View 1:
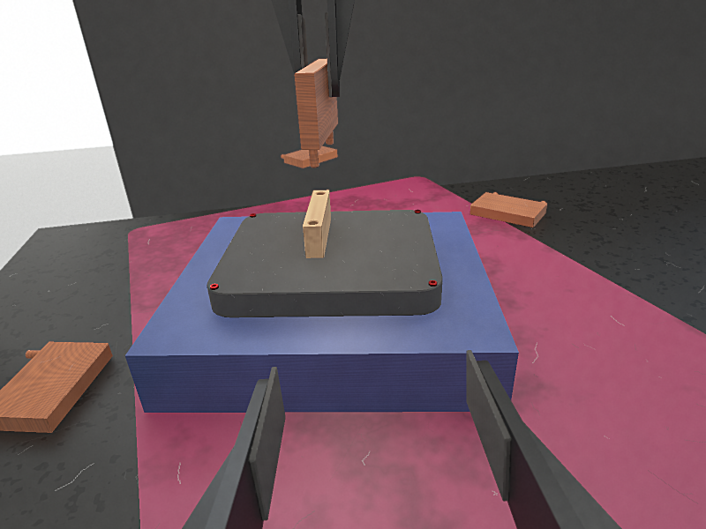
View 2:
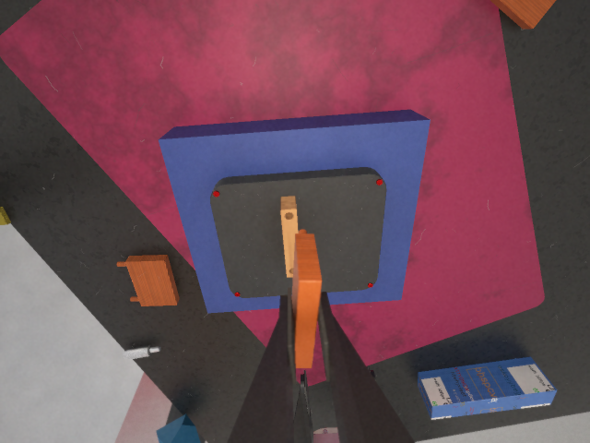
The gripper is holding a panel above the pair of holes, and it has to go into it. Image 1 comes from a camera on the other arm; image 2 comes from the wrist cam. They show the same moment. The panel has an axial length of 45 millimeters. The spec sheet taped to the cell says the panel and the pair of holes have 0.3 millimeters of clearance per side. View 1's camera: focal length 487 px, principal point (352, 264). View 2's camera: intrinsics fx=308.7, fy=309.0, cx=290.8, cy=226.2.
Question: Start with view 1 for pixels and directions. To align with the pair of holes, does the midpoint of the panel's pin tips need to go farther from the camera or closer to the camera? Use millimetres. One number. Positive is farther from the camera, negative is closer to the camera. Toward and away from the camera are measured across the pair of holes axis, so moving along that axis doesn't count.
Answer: -5

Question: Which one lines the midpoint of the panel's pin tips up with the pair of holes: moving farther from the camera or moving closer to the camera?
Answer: Closer

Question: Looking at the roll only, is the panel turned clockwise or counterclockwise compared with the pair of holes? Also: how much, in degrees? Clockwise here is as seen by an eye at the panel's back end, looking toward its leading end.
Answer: Clockwise, 6°

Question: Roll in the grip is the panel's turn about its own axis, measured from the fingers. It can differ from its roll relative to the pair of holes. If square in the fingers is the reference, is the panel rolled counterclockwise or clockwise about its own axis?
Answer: Clockwise

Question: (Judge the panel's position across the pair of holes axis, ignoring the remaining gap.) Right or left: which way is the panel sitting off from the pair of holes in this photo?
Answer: right

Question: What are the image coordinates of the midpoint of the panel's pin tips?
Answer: (322, 154)

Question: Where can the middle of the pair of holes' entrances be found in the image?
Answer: (317, 206)

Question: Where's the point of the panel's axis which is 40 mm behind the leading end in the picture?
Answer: (317, 75)

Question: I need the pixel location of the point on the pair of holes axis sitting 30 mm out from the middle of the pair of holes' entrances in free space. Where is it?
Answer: (312, 153)

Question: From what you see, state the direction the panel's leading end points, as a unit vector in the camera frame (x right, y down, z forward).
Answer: [0.04, 0.87, 0.48]

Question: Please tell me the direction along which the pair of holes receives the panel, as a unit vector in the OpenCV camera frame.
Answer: [0.04, 0.87, 0.48]

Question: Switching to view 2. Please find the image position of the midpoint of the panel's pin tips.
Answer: (300, 264)

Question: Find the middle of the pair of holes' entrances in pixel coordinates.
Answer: (291, 245)

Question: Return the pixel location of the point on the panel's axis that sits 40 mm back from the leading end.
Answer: (305, 320)

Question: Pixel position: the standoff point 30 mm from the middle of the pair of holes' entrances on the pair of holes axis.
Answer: (292, 276)

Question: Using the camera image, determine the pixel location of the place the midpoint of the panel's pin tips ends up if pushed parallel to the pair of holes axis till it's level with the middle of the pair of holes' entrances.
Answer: (298, 237)

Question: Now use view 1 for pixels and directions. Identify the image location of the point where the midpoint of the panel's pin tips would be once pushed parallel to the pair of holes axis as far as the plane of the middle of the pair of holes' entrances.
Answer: (326, 202)
